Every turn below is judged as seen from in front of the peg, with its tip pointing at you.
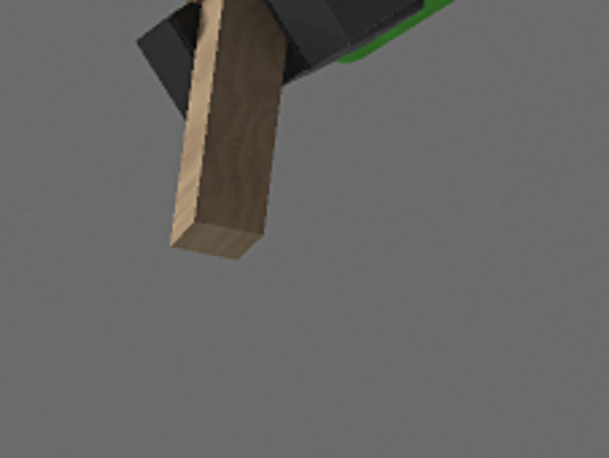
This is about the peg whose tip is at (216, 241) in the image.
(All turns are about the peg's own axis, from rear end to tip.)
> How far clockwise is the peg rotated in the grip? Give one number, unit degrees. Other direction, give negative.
-16

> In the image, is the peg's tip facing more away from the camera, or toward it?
Toward

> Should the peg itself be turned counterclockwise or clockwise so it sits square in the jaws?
Clockwise
